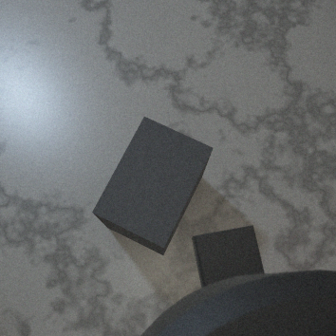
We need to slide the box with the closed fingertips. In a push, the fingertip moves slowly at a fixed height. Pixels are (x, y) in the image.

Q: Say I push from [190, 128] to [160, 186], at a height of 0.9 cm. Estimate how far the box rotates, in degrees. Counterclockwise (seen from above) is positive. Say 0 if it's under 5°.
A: 0
